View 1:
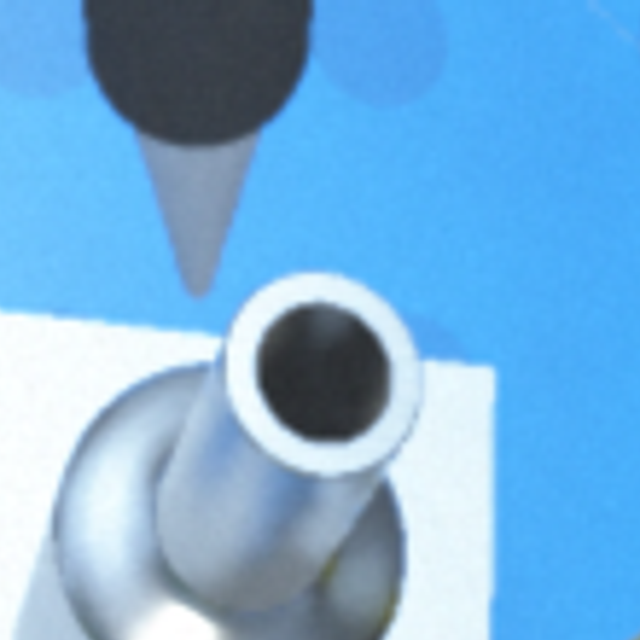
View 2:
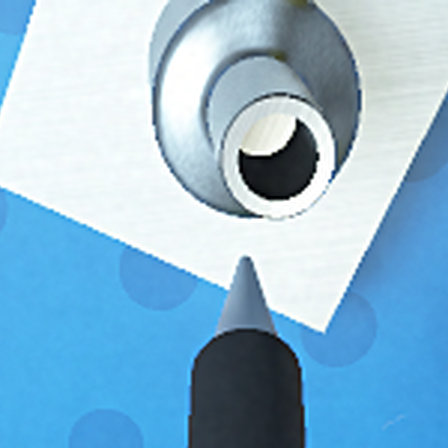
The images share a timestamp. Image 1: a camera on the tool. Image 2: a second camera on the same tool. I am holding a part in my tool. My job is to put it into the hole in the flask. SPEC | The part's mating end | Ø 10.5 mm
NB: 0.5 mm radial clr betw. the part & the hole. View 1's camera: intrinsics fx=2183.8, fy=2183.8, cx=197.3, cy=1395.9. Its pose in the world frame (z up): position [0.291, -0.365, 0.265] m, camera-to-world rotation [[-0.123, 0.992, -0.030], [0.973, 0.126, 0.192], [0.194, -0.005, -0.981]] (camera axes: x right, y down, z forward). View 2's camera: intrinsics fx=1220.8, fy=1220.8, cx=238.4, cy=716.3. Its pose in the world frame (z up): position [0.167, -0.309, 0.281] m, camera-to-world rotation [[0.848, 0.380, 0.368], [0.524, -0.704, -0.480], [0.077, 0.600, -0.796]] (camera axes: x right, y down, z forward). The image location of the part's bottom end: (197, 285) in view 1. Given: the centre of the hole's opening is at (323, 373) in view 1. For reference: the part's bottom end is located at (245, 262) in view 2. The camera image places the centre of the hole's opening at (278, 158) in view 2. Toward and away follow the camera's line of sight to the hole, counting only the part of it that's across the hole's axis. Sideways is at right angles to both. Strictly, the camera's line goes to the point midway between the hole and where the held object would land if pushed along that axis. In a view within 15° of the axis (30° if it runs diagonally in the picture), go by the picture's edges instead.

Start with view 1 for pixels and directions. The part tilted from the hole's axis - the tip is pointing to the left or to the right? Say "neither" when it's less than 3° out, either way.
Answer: right
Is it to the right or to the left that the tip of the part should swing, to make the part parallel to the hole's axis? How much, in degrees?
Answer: 10° left
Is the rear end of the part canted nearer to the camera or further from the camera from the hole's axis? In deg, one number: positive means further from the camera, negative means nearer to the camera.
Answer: -5
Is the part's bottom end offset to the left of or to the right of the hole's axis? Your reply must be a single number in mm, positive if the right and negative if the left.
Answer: -11
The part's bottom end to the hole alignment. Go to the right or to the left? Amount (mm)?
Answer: 11 mm right
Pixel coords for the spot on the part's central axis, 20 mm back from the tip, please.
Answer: (197, 125)
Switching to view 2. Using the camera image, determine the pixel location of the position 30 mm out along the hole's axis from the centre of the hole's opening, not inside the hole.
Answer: (303, 217)
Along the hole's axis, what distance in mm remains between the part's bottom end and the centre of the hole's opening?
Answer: 11 mm
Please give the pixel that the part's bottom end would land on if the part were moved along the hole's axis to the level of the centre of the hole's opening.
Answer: (239, 240)
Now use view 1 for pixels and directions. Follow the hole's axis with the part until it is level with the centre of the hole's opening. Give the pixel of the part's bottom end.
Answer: (171, 353)
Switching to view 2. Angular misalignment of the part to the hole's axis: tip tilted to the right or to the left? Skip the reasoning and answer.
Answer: right
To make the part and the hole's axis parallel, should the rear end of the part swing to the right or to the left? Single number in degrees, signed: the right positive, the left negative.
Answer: 8
